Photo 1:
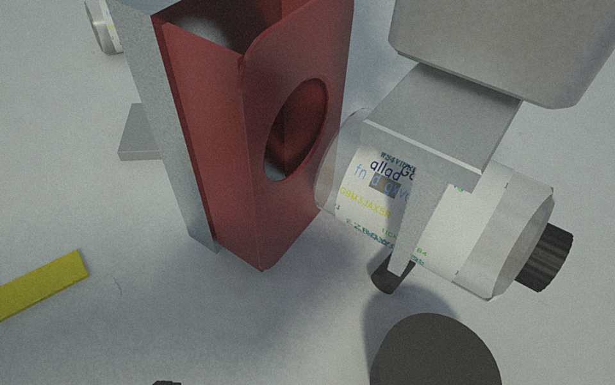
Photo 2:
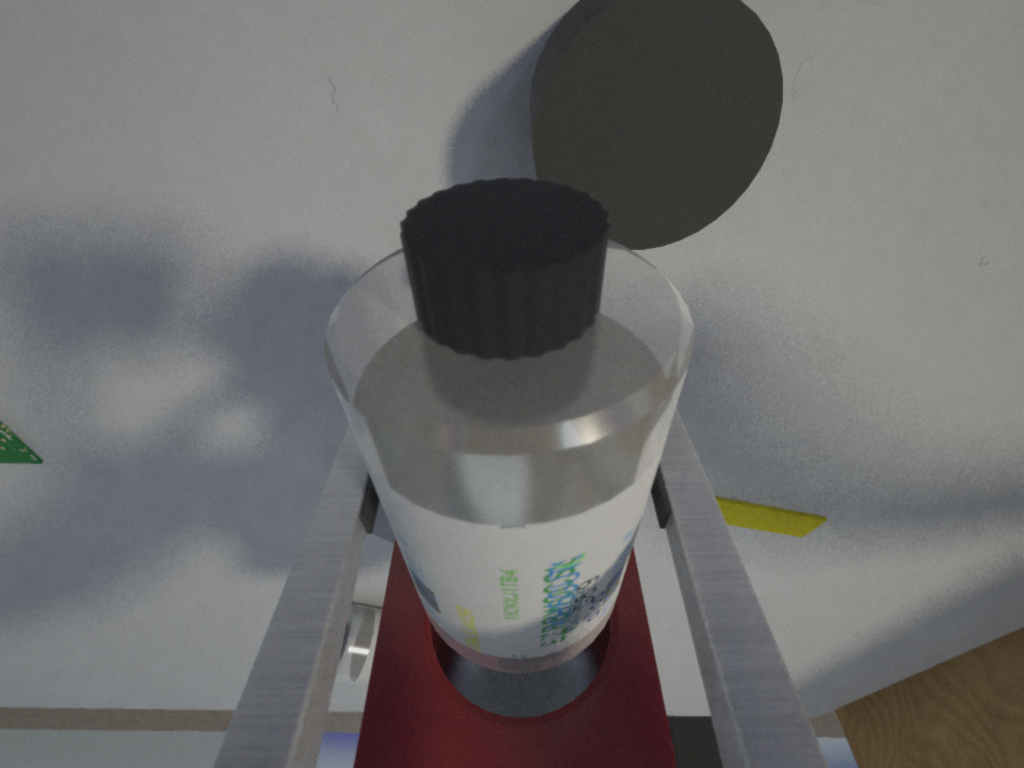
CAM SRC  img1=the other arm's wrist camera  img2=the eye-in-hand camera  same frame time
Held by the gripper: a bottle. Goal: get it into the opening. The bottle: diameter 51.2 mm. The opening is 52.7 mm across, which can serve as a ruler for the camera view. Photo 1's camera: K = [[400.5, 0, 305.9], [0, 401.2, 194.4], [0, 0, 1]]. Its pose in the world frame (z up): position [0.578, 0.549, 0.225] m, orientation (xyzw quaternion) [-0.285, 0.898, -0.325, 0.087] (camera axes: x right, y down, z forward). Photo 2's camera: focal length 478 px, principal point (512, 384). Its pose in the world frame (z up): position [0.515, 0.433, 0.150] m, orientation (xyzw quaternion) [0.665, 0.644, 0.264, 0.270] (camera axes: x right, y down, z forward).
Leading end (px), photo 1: (342, 157)
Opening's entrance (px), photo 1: (300, 132)
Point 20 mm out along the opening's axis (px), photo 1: (335, 150)
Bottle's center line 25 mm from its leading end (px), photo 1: (390, 181)
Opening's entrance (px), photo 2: (520, 608)
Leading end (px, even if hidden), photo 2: (518, 564)
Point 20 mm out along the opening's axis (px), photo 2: (518, 579)
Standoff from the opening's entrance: 23.7 mm
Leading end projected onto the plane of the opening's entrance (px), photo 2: (520, 600)
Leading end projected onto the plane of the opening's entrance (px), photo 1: (300, 136)

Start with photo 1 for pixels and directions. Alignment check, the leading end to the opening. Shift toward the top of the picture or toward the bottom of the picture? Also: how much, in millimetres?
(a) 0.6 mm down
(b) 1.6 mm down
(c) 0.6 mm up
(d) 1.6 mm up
d

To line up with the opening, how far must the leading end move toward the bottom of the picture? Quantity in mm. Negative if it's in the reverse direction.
-1.6

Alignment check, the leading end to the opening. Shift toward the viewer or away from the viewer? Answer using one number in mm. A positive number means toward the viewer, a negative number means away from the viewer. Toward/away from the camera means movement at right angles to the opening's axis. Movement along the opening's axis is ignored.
+1.7

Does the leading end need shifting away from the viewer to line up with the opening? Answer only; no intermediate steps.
No
